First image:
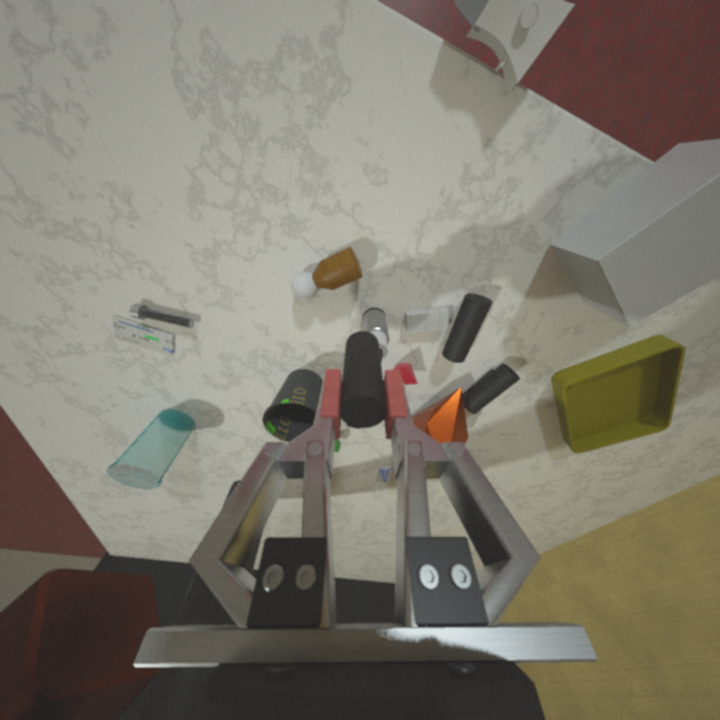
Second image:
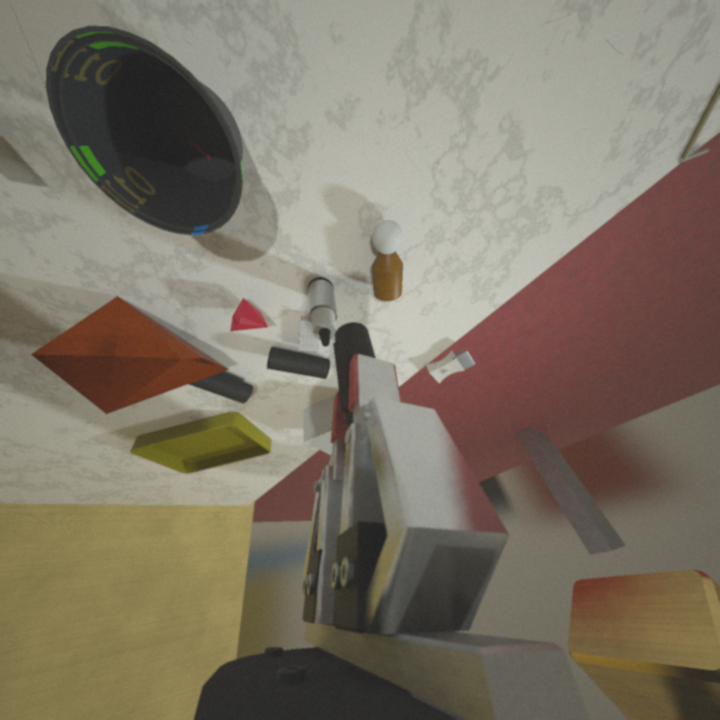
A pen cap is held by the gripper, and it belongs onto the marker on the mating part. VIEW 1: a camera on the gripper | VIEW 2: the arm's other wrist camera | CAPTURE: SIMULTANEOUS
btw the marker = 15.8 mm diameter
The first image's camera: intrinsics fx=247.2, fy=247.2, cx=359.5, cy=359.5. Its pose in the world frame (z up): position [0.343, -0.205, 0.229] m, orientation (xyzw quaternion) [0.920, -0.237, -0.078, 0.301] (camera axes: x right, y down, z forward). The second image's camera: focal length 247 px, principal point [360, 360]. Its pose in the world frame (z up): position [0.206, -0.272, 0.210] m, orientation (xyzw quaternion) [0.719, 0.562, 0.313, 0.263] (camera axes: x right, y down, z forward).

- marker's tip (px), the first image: [378, 361]
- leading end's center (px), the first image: [362, 345]
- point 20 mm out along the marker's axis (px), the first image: [380, 382]
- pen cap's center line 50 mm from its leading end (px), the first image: [362, 406]
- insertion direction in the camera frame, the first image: [0.00, -0.59, 0.81]
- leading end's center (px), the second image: [351, 335]
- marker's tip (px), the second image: [325, 344]
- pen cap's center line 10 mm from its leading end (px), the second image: [354, 347]
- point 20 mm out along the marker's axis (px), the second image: [327, 369]
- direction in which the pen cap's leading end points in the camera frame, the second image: [-0.16, -0.73, 0.67]
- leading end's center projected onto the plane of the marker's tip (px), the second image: [351, 334]
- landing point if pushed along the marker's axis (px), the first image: [362, 344]
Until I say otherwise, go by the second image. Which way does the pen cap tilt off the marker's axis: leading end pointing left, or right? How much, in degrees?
0°
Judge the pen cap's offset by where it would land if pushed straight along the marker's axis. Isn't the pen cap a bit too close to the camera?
Yes
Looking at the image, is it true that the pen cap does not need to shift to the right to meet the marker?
Yes
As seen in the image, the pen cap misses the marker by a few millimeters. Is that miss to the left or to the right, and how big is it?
To the right, 16.0 mm
